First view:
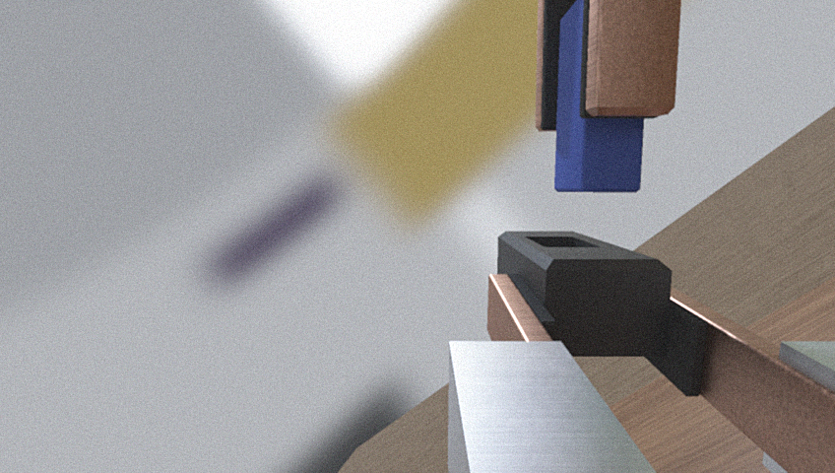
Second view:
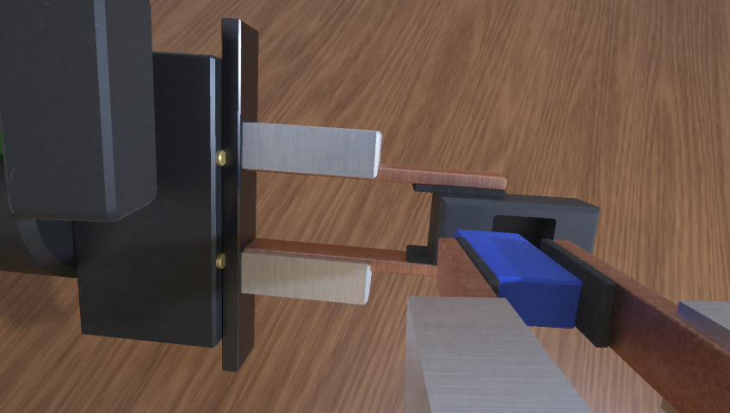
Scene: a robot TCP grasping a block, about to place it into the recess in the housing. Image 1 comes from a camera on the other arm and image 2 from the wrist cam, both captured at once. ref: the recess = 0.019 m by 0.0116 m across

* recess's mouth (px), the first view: [559, 241]
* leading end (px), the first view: [593, 192]
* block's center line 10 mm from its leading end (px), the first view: [595, 138]
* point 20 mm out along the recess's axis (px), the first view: [562, 149]
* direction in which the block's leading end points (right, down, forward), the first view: [-0.01, 1.00, 0.10]
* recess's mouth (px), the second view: [522, 235]
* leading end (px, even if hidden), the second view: [484, 248]
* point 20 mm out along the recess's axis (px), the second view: [551, 256]
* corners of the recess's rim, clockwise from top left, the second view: [493, 214], [556, 218], [550, 255], [489, 251]
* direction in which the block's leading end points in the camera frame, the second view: [-0.02, -0.22, 0.98]
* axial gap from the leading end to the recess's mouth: 11.2 mm
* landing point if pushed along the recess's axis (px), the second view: [474, 237]
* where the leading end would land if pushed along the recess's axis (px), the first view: [590, 251]
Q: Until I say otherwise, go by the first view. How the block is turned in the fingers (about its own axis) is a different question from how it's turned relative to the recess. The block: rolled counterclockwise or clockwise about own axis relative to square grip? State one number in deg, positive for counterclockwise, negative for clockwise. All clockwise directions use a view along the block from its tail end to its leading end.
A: -4
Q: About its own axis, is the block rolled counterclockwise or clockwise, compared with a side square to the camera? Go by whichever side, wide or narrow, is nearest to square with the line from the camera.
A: counterclockwise
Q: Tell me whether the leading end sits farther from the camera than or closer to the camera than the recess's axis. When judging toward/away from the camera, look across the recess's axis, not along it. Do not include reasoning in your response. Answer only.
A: closer
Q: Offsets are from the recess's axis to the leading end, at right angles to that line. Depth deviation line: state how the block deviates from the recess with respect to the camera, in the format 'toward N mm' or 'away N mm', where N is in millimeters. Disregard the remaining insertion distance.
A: toward 13.3 mm
